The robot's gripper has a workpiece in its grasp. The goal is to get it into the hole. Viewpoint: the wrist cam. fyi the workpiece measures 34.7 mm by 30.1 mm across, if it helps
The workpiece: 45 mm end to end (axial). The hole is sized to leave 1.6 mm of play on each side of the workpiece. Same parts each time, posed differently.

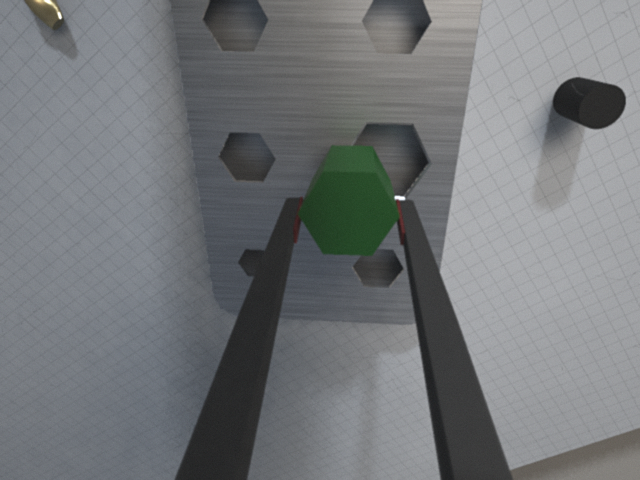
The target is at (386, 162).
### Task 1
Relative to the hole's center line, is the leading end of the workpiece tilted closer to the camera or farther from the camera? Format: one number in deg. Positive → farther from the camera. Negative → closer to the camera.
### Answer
4

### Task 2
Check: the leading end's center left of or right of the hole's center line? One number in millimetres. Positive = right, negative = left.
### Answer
-15.9
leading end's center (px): (351, 179)

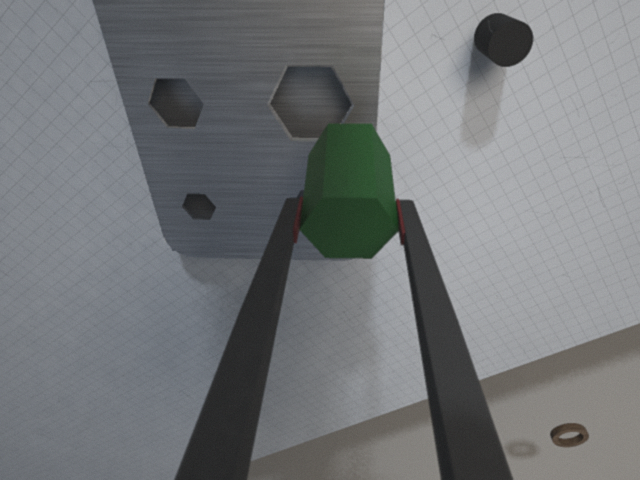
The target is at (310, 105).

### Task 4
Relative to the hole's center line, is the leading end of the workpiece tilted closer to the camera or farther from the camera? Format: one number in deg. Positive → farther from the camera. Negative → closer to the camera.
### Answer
-11

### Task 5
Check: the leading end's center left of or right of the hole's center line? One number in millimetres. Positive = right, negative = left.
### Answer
20.1
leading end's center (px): (349, 154)

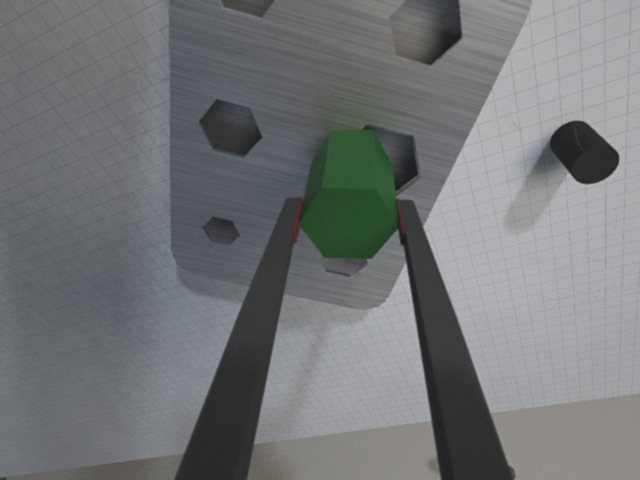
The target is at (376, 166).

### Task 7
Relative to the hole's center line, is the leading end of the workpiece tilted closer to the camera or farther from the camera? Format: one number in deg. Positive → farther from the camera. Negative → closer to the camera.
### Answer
0

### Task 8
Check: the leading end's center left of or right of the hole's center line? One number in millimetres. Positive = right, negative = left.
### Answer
-10.8
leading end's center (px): (351, 162)

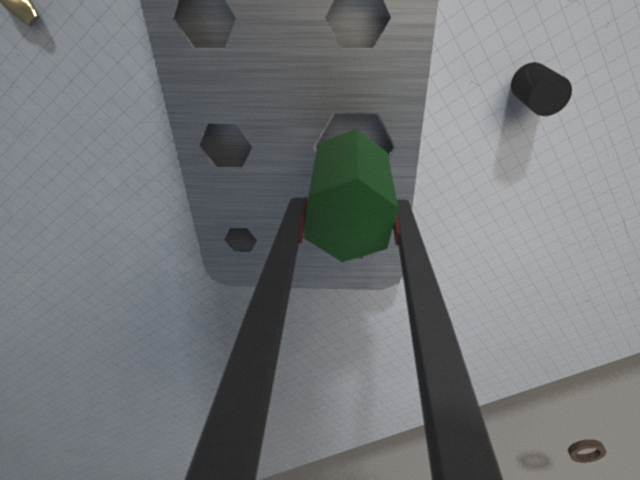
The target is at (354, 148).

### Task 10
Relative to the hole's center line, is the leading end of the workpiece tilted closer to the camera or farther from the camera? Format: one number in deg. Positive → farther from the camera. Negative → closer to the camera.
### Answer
0

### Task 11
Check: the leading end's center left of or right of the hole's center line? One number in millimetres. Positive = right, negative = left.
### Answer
-2.2
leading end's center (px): (349, 167)
